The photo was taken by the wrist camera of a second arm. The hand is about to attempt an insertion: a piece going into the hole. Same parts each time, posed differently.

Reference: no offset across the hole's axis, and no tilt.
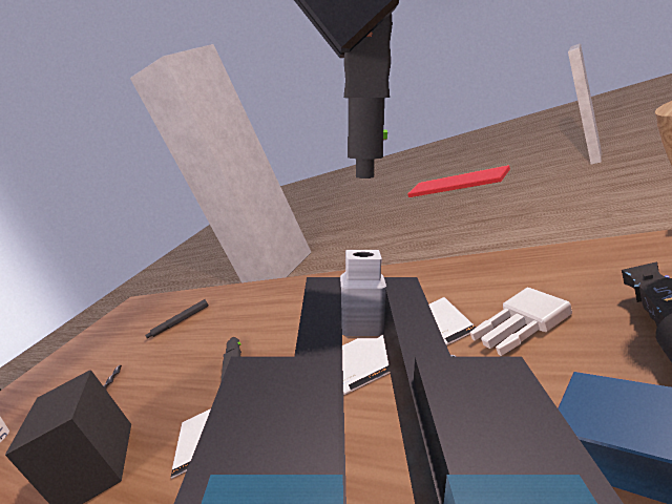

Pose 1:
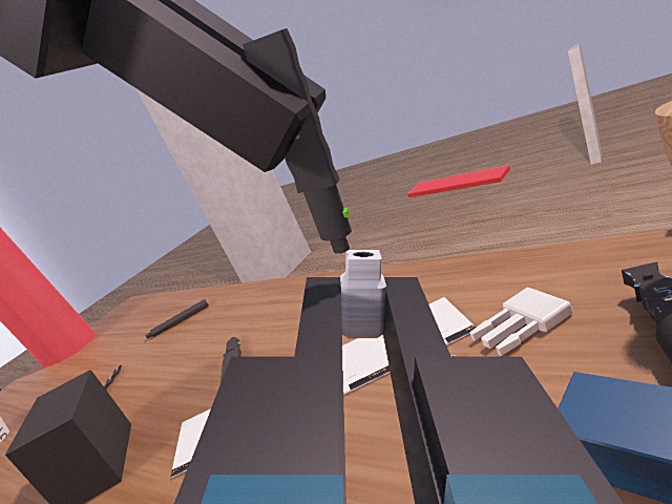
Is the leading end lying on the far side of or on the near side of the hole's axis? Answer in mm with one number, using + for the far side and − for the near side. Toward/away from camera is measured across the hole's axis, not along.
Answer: +0.7

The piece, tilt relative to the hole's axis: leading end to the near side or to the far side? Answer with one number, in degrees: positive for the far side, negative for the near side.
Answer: +9
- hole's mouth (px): [363, 254]

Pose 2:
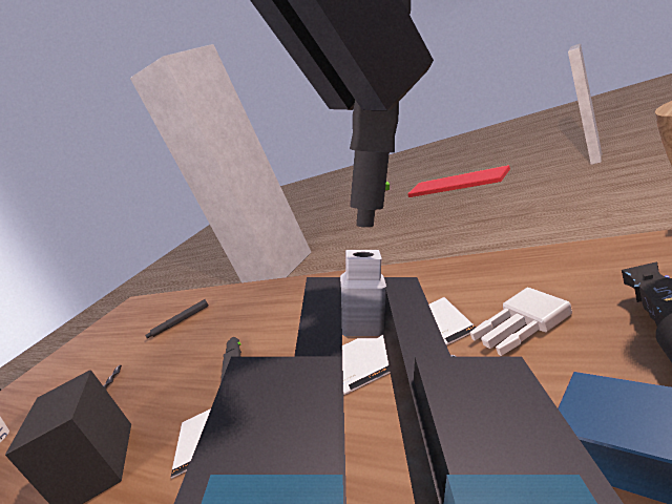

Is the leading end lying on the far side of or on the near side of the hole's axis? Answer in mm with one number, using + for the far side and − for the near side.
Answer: -1.4

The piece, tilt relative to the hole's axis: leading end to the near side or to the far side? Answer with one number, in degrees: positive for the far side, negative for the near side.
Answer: -1
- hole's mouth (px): [363, 254]

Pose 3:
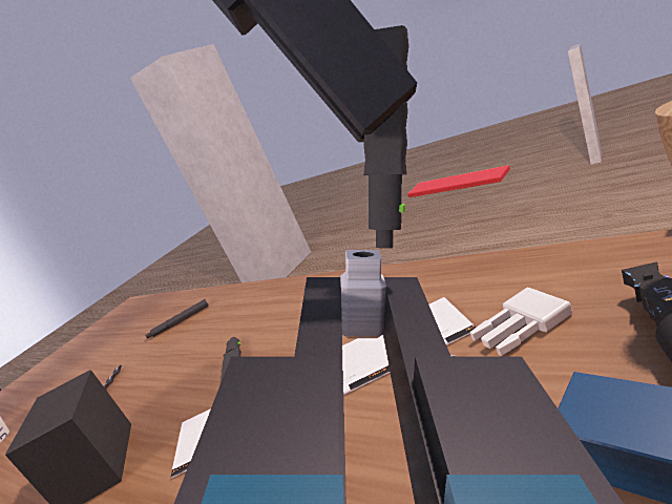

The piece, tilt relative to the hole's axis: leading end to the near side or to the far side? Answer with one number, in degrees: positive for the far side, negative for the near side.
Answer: -11
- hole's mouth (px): [363, 254]

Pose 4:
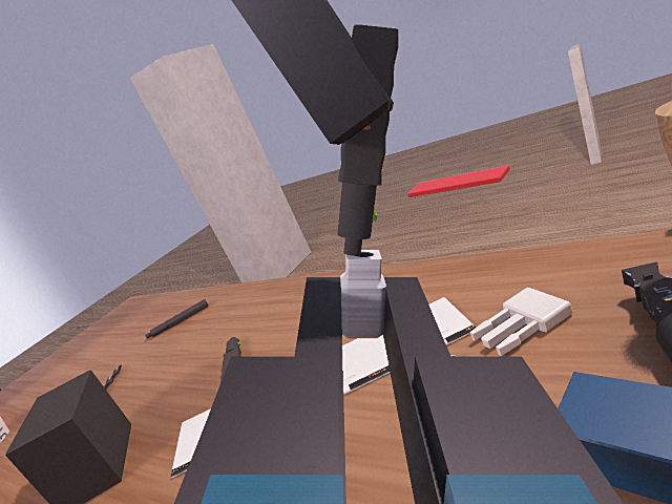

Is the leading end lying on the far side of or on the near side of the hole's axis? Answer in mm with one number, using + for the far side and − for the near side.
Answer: -0.7

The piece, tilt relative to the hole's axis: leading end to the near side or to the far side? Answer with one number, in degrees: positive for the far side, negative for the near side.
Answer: -1
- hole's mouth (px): [363, 254]

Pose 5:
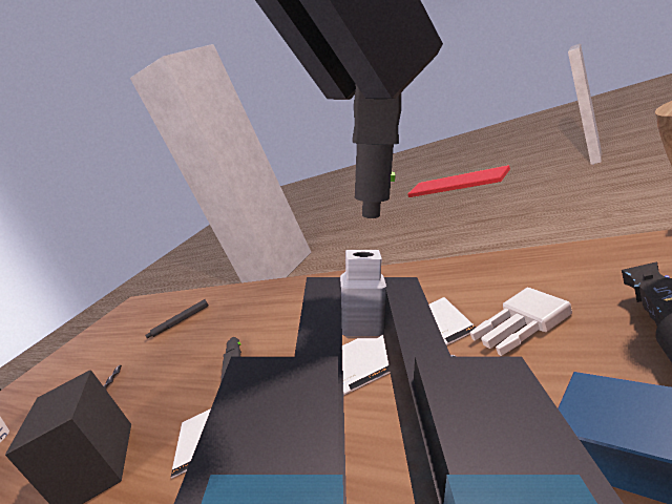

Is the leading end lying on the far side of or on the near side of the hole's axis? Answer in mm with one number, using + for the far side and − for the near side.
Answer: -1.3

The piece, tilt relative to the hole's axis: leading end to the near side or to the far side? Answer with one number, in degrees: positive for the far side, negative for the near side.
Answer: +9
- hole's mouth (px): [363, 254]

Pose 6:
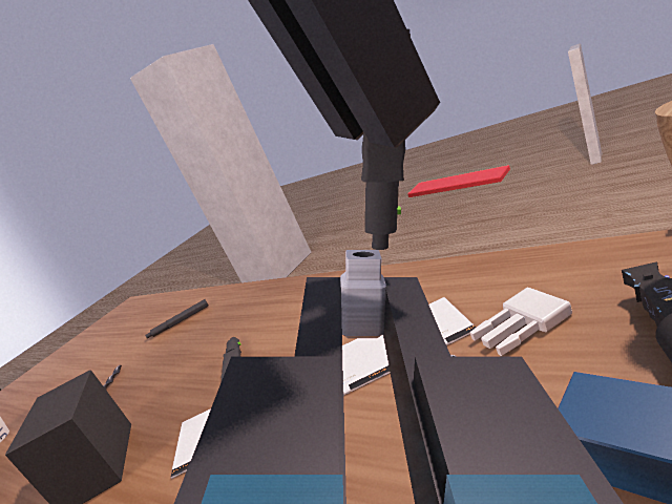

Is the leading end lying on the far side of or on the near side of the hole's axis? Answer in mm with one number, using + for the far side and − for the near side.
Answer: +5.5

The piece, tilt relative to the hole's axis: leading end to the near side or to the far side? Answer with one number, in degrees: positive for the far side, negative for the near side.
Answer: +3
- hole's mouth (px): [363, 254]

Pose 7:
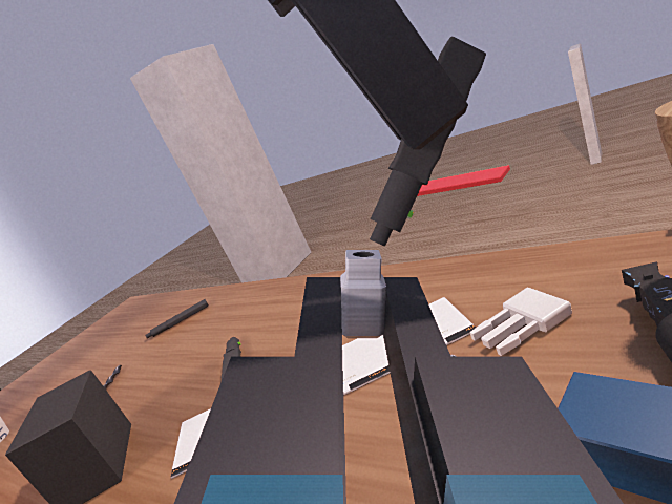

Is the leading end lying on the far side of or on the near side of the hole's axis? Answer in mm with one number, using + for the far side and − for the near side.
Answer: +0.5

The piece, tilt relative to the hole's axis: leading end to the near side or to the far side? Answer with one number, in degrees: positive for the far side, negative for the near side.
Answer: -14
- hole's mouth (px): [363, 254]
